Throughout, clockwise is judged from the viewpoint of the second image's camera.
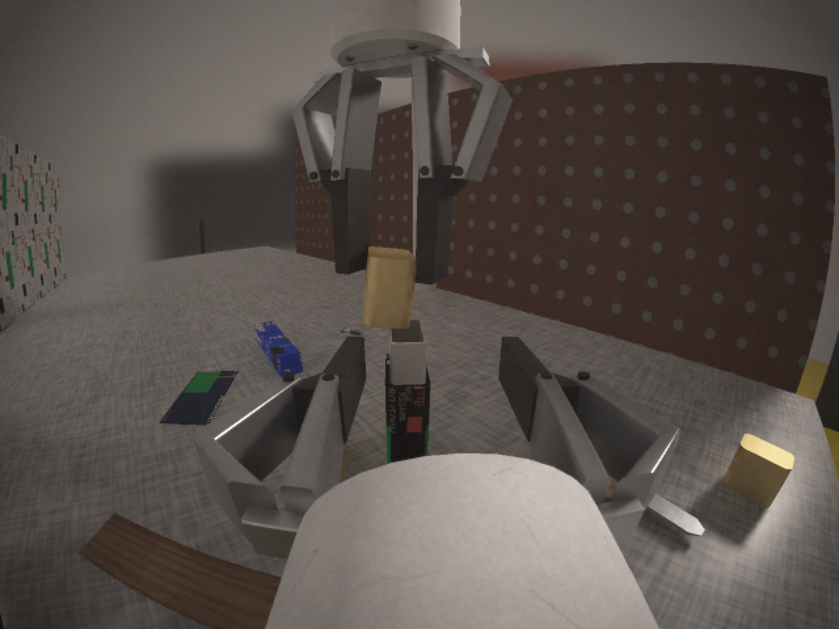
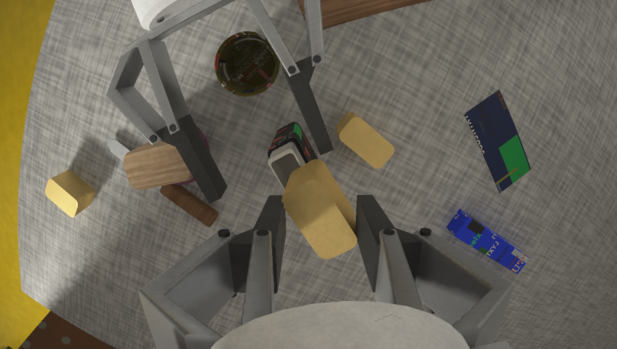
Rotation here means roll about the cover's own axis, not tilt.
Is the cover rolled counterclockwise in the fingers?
Yes
